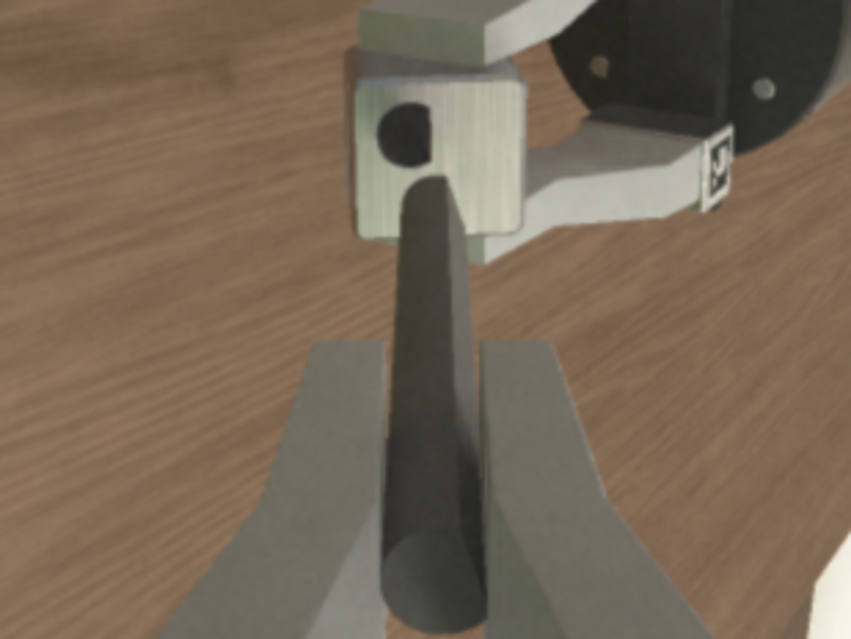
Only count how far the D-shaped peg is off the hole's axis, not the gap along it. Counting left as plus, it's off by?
-0.7 mm
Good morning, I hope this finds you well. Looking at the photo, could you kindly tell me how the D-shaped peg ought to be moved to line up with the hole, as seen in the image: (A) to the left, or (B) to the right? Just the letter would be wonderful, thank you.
A
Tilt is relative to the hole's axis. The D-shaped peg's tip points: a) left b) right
b
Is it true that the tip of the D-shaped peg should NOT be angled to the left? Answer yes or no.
no
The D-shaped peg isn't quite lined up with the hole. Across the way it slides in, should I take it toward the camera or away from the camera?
toward
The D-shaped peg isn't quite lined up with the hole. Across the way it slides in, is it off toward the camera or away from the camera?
away
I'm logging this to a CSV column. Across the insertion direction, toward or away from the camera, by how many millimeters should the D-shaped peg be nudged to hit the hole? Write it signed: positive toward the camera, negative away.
4.4
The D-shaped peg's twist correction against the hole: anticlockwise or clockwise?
The twist correction is clockwise.
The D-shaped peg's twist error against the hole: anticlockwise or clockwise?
The twist error is anticlockwise.
